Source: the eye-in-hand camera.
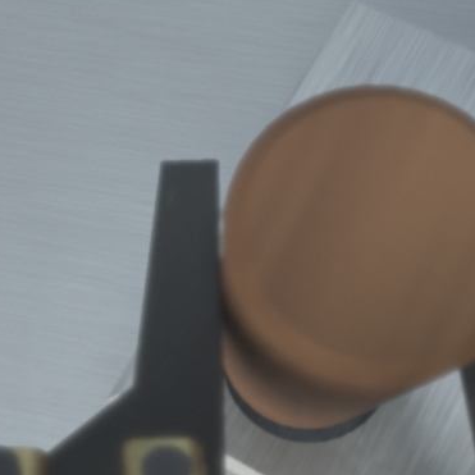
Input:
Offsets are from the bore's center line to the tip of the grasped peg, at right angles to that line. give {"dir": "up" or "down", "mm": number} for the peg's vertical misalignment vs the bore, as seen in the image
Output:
{"dir": "up", "mm": 1.2}
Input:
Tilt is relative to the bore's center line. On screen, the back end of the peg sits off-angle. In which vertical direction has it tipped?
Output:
Down
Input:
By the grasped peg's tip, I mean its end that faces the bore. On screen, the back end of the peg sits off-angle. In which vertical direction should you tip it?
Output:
Up
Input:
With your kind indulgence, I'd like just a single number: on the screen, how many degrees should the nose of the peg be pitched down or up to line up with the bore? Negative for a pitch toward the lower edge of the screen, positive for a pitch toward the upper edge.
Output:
-8°
